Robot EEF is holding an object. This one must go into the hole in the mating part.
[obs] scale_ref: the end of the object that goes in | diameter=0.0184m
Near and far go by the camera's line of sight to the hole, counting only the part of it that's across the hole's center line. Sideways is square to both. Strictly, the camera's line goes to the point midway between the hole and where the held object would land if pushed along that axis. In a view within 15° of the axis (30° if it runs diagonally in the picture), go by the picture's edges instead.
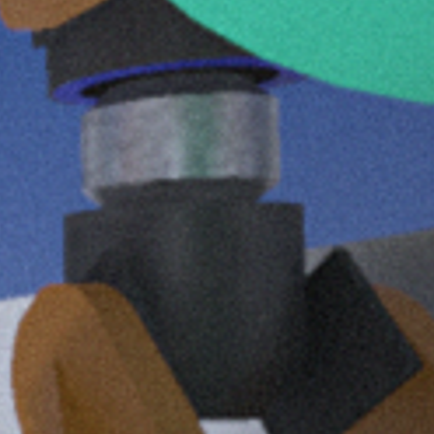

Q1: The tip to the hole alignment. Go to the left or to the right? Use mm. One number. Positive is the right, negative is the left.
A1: 0
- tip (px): [174, 85]
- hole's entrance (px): [175, 84]
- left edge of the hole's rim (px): [78, 93]
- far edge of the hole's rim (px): [175, 98]
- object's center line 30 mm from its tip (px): [180, 356]
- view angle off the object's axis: 80 degrees
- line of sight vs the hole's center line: 80 degrees
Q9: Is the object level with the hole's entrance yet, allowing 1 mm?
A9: yes
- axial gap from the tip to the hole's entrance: 0 mm
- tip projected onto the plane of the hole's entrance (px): [174, 84]
